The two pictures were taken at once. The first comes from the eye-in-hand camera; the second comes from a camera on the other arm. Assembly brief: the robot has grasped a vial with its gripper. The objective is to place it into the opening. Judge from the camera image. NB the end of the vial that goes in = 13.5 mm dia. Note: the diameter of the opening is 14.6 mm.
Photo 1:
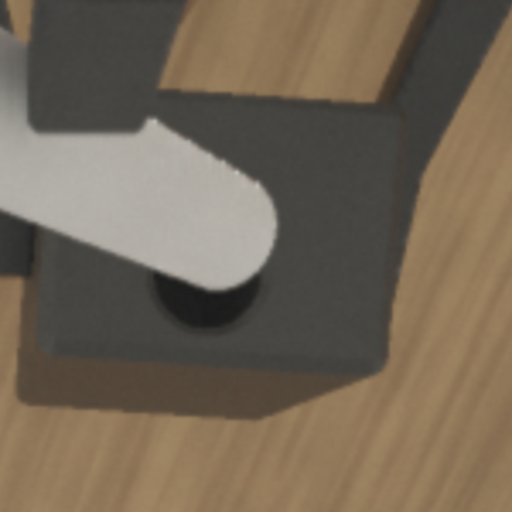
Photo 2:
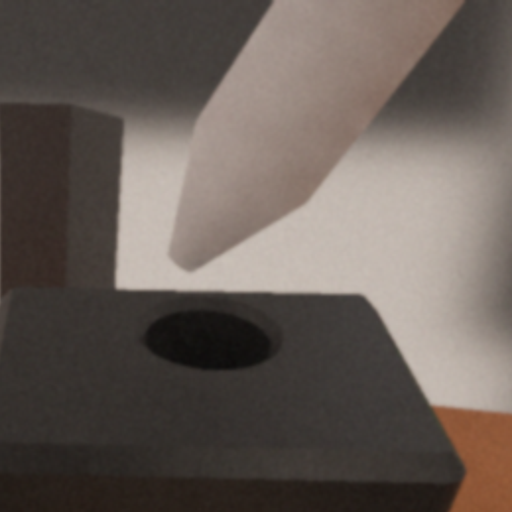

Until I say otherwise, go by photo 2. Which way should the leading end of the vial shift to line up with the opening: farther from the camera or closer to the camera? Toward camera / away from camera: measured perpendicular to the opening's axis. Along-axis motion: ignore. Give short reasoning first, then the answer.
Photo 2: leading end at (180, 262), opening at (208, 330)
Photo 1: leading end at (255, 247), opening at (209, 271)
Let g be the gap along the axis, d the offset away from photo 2's camera, and s the offset to the right in photo 2
s ≈ -3.9 mm
In photo 2 it looks 6.8 mm out along the axis: 0.87 g + 0.48 d + 0.01 s = 6.8
In photo 1 it looks 6.0 mm out along the axis: 0.24 g - 0.83 d - 0.51 s = 6.0
Solving: g = 9.1 mm, d = -2.2 mm
Answer: Farther
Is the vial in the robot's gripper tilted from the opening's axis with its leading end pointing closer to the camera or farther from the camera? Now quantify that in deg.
Closer, 7°
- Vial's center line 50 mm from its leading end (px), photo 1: (86, 165)
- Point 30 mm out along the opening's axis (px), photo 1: (253, 224)
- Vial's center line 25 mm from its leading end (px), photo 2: (343, 34)
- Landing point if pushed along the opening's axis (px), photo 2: (173, 337)
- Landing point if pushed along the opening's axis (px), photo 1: (241, 261)
